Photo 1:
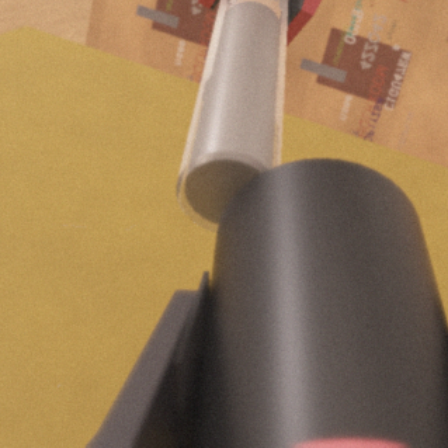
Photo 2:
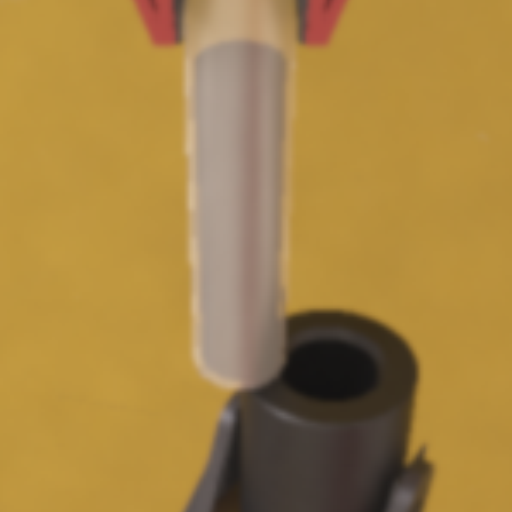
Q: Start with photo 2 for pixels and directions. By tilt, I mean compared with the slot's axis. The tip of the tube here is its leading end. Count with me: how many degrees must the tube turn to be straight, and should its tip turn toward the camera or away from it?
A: 3 degrees, toward the camera.

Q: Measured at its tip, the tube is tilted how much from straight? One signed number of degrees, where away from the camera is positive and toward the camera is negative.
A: +3°

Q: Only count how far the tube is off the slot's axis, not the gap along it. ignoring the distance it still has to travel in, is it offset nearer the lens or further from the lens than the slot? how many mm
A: nearer the lens, 1.2 mm

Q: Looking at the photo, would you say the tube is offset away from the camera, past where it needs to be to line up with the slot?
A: No

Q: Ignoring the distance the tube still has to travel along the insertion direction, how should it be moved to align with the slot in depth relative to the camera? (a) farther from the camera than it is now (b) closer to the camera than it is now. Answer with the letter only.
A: a

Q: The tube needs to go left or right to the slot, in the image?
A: Right

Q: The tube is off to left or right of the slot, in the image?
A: Left

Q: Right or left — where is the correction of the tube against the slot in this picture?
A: Right
